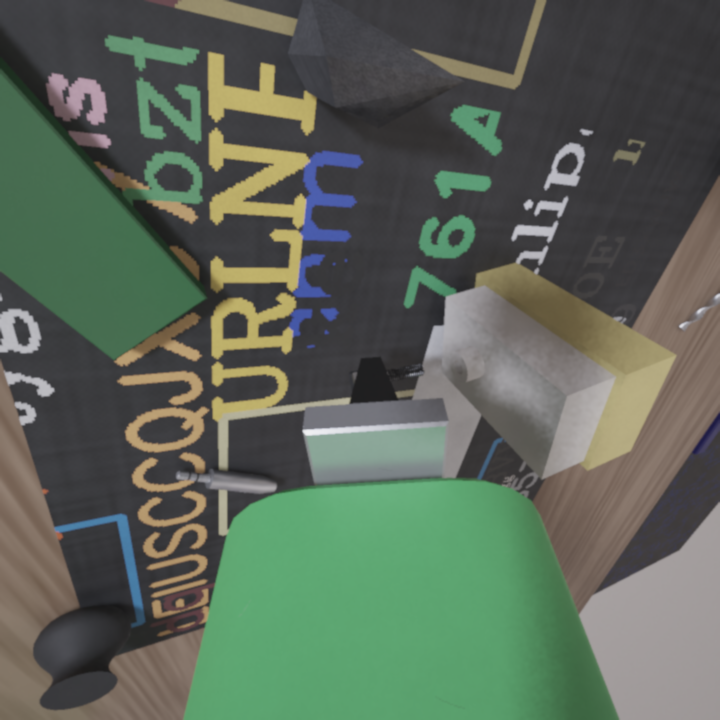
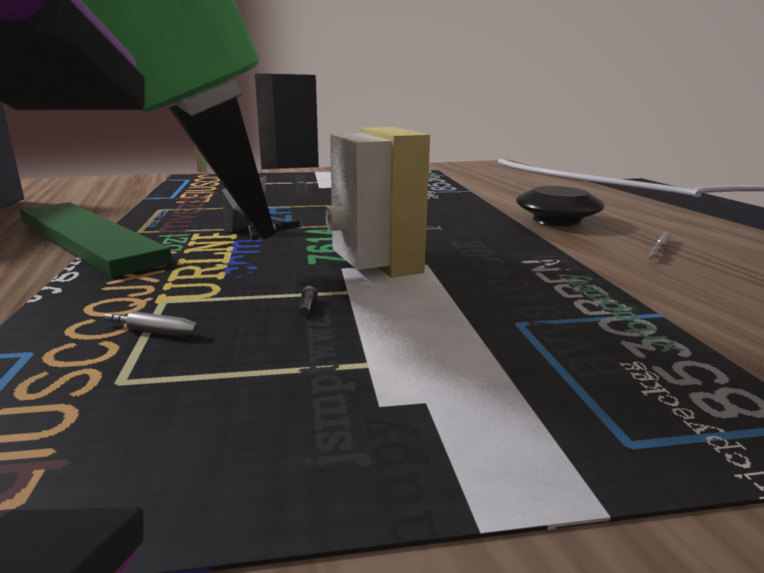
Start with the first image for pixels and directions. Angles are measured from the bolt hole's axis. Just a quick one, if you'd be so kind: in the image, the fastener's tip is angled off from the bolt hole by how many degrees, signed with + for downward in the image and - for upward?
+7°
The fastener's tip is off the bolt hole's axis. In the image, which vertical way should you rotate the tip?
Up
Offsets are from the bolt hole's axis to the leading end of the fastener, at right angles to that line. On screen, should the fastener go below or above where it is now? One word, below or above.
below
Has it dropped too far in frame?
No
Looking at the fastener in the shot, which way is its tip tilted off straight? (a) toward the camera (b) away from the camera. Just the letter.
a
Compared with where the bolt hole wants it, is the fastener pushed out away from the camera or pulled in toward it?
Pulled in
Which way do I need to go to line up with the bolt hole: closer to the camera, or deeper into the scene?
Deeper into the scene.
